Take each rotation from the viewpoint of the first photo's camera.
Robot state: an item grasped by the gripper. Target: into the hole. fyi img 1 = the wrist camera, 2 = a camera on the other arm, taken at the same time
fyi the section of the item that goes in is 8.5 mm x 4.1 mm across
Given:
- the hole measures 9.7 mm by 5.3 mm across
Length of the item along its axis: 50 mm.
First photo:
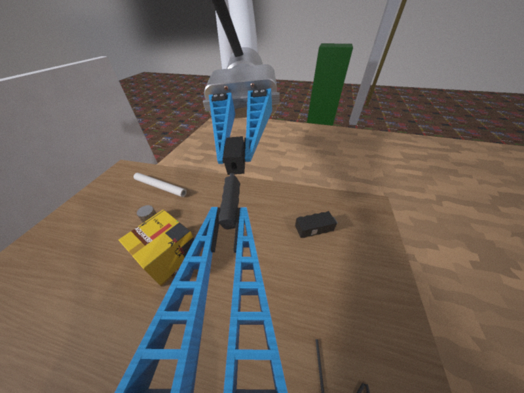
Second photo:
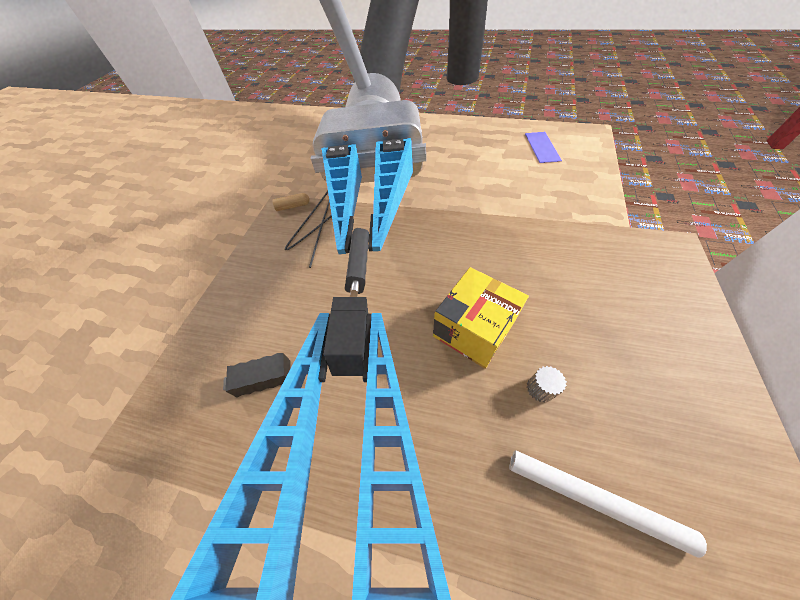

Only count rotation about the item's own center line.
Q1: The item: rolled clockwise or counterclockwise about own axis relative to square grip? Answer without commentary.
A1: Counterclockwise
